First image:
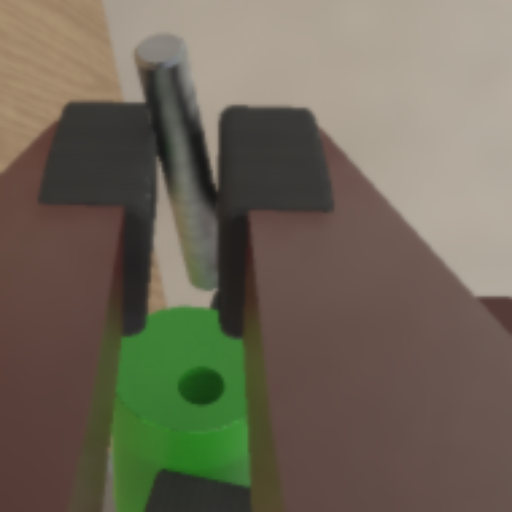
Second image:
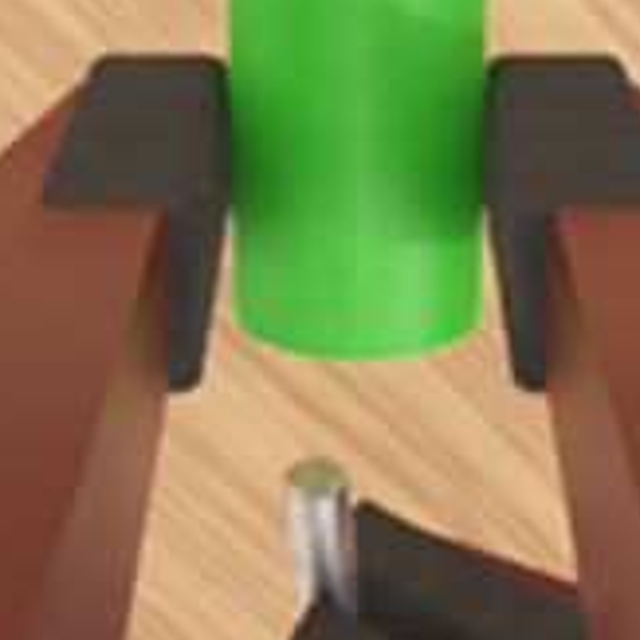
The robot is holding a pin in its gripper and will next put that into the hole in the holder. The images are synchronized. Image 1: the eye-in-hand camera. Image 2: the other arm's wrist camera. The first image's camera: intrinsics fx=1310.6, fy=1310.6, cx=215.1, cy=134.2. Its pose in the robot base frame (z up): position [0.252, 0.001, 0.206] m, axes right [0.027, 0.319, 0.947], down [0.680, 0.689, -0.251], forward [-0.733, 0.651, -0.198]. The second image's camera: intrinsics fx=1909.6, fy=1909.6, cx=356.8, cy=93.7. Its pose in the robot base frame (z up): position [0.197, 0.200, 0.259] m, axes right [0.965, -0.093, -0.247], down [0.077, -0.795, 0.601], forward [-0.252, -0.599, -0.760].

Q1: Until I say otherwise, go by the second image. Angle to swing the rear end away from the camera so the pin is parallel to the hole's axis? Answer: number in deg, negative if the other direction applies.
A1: -9.4
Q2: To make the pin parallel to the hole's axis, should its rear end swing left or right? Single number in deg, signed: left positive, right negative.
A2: +4.2
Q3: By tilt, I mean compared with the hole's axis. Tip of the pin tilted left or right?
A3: Left
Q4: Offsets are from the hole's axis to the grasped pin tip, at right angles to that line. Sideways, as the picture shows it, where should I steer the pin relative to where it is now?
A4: Further right
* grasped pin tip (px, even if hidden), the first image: (210, 275)
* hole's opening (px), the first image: (201, 385)
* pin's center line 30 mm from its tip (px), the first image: (162, 60)
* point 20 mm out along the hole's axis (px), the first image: (207, 261)
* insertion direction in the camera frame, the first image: [-0.04, 0.73, 0.68]
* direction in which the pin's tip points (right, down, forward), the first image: [0.14, 0.70, 0.70]
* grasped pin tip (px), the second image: (314, 473)
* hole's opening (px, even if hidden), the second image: (389, 318)
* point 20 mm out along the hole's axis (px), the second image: (388, 579)
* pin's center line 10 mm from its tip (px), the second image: (325, 585)
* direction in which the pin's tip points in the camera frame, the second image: [-0.07, -0.89, -0.44]
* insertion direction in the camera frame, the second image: [0.00, -0.96, -0.29]
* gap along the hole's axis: 12.0 mm
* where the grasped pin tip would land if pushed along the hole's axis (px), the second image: (313, 314)
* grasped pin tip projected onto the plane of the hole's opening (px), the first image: (207, 347)
